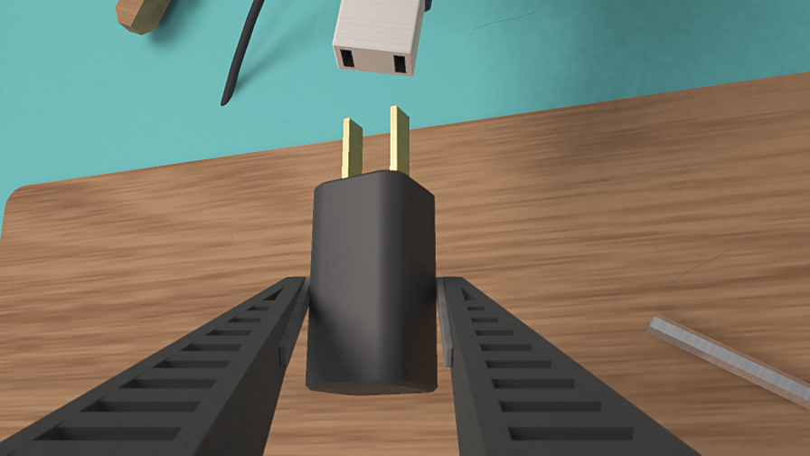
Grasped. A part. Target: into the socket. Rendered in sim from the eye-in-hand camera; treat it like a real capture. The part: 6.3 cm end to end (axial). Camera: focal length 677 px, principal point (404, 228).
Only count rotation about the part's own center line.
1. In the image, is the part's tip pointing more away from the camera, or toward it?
away
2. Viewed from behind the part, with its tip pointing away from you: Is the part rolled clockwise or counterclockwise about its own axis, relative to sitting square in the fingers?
counterclockwise
